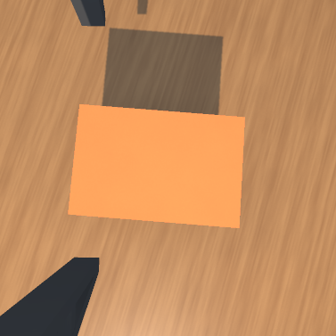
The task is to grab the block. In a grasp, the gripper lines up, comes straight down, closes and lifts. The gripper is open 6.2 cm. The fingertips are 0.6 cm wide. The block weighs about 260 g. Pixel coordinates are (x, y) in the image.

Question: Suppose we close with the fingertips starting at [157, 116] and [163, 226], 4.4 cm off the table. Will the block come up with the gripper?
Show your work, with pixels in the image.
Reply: Way in: clear.
The fingers overlap it by 2.4 cm from their tips.
Width at the pads: 5.3 cm
Once gripped, the pads press on it about 5° from head-on.
Weight: about 260 g
Center of mass: [156, 170], 0.3 cm horizontally from the middle of where it's gripped
The pads can hold that.
Answer: Yes
